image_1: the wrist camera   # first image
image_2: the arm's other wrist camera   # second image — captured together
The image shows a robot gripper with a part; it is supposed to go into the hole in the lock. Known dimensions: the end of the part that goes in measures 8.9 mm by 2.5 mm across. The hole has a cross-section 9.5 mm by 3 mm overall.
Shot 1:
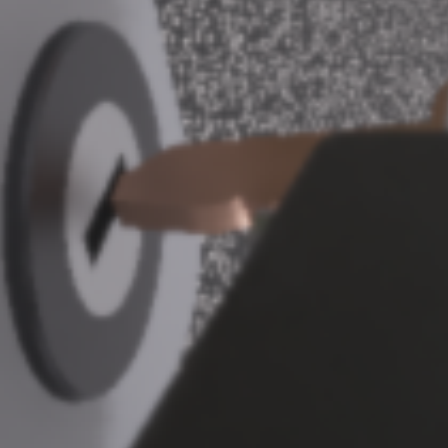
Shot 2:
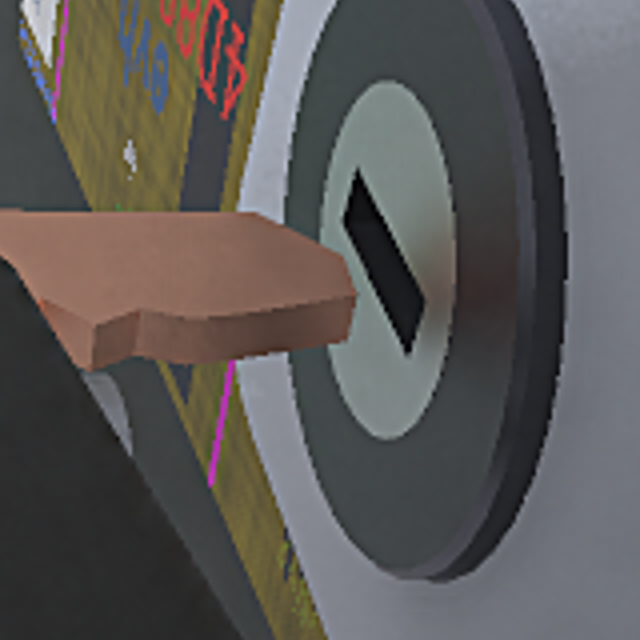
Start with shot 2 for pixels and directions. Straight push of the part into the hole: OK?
No. Tilt the part's tail end 4.8° toward the camera, pivoting on its tip. Shift the part 0.002 m up in the image. Then guide it straight in.
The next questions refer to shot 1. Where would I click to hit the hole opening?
(107, 208)
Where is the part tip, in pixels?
(120, 201)
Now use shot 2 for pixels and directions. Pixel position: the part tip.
(345, 298)
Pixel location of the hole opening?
(382, 259)
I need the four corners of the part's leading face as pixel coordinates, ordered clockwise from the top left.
(343, 255), (357, 294), (347, 341), (334, 301)
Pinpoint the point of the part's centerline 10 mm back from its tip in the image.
(101, 296)
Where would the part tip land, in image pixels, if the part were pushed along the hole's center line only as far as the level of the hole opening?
(381, 298)
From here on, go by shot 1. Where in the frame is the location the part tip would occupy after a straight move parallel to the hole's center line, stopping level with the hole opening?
(99, 201)
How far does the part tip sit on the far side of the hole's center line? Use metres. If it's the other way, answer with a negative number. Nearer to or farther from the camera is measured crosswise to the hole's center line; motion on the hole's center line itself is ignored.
-0.002
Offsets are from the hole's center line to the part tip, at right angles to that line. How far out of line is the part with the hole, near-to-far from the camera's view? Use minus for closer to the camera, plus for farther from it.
-2 mm
